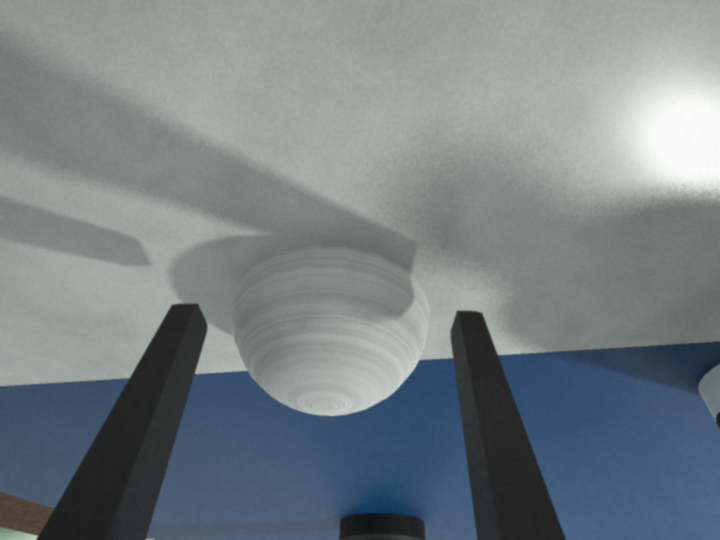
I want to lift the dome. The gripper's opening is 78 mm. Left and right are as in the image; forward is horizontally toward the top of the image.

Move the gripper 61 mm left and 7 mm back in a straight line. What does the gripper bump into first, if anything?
The dome
